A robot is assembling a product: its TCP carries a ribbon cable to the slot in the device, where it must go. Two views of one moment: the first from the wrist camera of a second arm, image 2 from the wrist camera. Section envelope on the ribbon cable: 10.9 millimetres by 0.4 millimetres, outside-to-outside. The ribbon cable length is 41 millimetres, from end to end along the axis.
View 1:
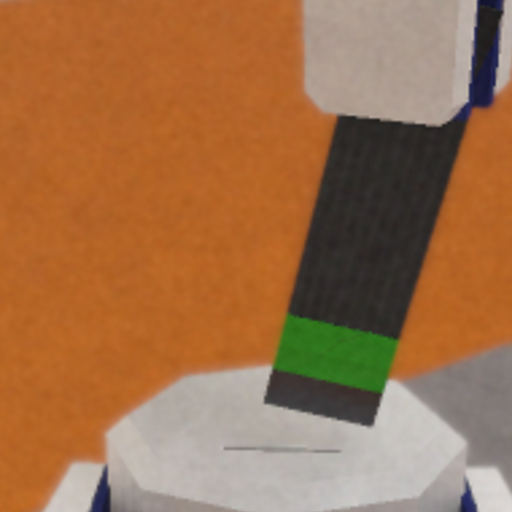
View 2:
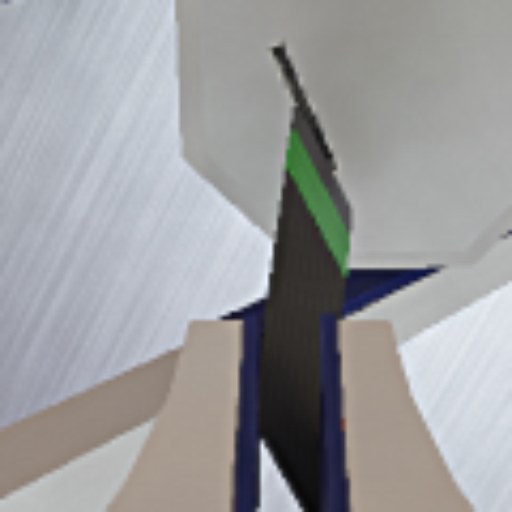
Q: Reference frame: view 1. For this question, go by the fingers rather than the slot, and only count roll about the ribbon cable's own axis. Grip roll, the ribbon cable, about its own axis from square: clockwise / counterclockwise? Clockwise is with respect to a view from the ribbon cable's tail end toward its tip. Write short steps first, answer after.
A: Across its tip, its midline runs from (264, 402) to (372, 426)
Square in the fingers, that would run from (270, 391) to (366, 438)
So it's rolled about 25° counterclockwise
So: Counterclockwise
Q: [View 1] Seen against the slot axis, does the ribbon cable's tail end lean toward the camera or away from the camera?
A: Toward
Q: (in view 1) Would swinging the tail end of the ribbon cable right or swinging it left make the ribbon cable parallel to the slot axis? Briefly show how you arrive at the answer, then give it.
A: Tip at (318, 414)
20 mm back along its center line: (370, 230)
If it were straight, that would be at (322, 210)
The difference has a component of 47.7 px right
At about 11.14 px/mm, that's 47.7 / 11.14 = 4.3 mm
Its tail end leans asin(4.3 / 20) = 12° that way, so its tip points left
So: Left
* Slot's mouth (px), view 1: (282, 447)
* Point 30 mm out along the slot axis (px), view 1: (284, 139)
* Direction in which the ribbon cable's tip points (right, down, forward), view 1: [-0.21, 0.78, 0.59]
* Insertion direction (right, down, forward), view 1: [0.00, 0.90, 0.44]
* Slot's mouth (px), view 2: (305, 110)
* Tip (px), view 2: (323, 158)
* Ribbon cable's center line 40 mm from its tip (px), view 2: (286, 465)
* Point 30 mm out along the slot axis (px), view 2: (306, 215)
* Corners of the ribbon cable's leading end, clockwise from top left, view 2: (293, 106), (298, 104), (352, 210), (348, 211)
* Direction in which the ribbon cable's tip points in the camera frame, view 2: [0.09, -0.58, 0.81]
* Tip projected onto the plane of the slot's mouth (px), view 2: (323, 147)
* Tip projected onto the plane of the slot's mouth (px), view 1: (317, 448)
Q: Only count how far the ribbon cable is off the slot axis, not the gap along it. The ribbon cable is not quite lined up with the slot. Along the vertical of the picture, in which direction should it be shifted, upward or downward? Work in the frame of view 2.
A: Upward
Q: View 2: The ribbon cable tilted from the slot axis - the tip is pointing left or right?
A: Right
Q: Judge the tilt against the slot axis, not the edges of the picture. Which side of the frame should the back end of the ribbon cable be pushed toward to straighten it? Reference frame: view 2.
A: Right
